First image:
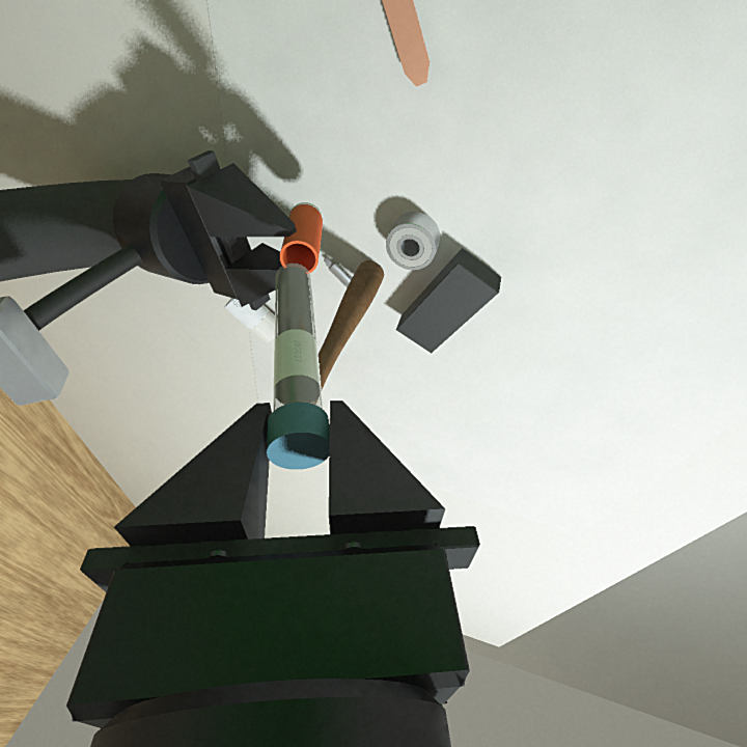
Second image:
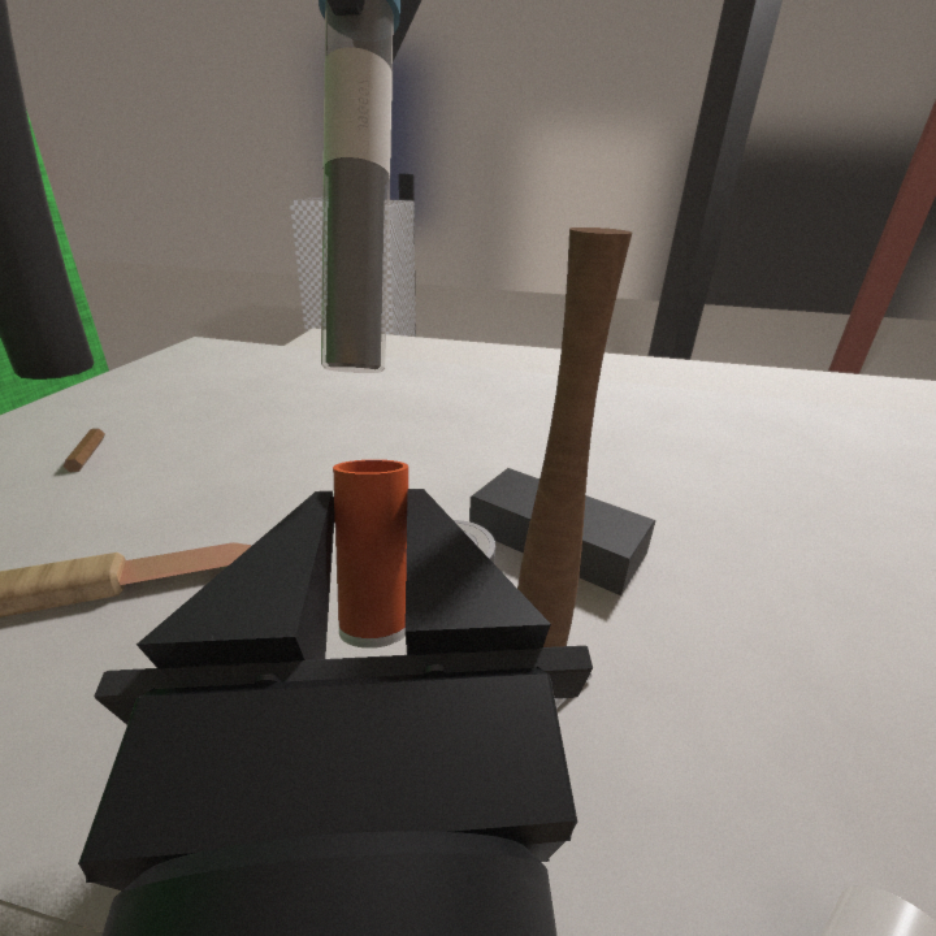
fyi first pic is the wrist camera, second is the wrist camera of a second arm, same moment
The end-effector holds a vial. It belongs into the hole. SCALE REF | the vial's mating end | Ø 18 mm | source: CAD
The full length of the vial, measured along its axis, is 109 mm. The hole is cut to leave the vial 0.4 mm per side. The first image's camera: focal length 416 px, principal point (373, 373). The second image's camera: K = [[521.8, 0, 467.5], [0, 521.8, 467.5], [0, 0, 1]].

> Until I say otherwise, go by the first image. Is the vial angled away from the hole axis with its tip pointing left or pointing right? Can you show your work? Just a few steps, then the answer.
Tip at (293, 277)
50 mm back along its center line: (295, 339)
If it were straight, that would be at (281, 339)
The difference has a component of 13.6 px right
At about 2.34 px/mm, that's 13.6 / 2.34 = 5.8 mm
Its tail end leans asin(5.8 / 50) = 7° that way, so its tip points left
So: left

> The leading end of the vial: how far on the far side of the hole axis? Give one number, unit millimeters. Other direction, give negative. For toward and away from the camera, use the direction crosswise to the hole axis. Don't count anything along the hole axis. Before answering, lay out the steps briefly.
The first image: tip at (293, 277), hole at (299, 258)
The second image: tip at (353, 370), hole at (371, 466)
Let g be the gap along the axis, d the offset away from the first image's camera, and s the offset to the right in the first image
s ≈ -1.2 mm
In the first image it looks 10.1 mm out along the axis: 0.5 g + 0.87 d = 10.1
In the second image it looks 27.6 mm out along the axis: 0.98 g - 0.1 d + 0.17 s = 27.6
Solving: g = 27.9 mm, d = -4.4 mm
So: -4.4
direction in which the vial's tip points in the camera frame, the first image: [-0.15, -0.70, 0.69]
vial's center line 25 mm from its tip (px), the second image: (355, 280)
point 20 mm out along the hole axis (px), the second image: (369, 398)
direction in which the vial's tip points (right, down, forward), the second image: [-0.04, 1.00, 0.08]
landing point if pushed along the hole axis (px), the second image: (356, 465)
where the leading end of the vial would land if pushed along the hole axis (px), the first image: (298, 251)

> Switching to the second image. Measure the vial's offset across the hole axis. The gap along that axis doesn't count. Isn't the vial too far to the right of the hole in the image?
No

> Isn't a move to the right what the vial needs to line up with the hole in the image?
Yes
